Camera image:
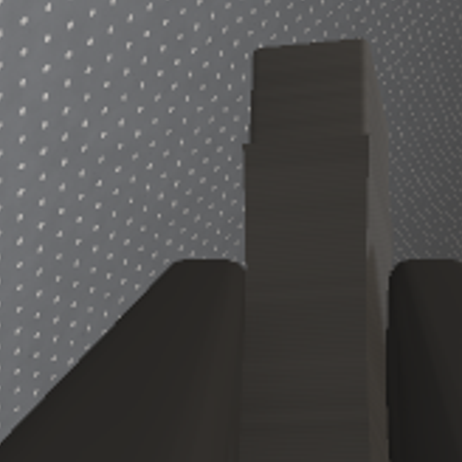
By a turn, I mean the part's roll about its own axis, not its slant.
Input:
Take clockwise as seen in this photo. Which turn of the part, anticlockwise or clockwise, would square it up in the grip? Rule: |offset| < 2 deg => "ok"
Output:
clockwise
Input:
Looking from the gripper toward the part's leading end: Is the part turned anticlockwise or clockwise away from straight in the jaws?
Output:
anticlockwise
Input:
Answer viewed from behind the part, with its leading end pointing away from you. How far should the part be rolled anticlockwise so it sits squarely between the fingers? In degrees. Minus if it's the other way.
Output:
-10
